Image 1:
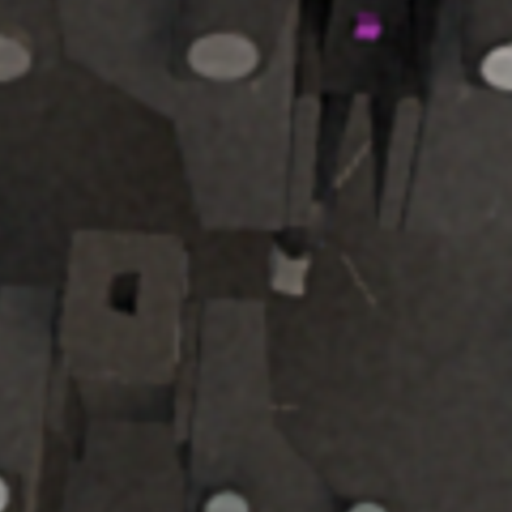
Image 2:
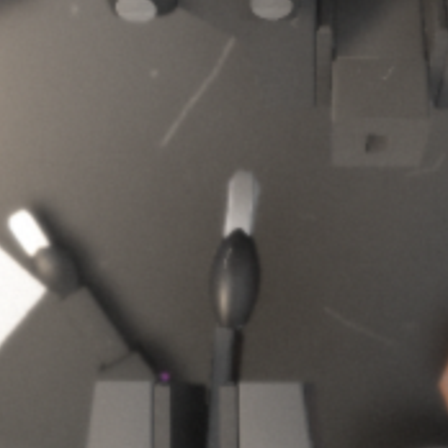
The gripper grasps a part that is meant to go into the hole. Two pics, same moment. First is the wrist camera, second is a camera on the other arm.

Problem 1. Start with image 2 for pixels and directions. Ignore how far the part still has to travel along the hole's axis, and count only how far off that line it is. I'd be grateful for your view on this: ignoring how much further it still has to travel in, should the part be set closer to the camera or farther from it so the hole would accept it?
closer

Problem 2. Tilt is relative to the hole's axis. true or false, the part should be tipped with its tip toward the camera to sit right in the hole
false

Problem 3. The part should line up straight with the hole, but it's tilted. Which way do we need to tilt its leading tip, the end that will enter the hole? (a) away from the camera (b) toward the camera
a

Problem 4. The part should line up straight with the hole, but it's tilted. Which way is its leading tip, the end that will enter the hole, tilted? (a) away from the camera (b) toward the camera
b

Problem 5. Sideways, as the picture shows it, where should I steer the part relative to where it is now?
Further right

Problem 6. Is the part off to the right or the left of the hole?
It's off to the left.

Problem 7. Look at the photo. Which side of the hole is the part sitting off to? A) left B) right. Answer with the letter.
A

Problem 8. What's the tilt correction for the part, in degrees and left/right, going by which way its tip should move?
4.9° left

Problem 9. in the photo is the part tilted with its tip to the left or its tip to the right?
right
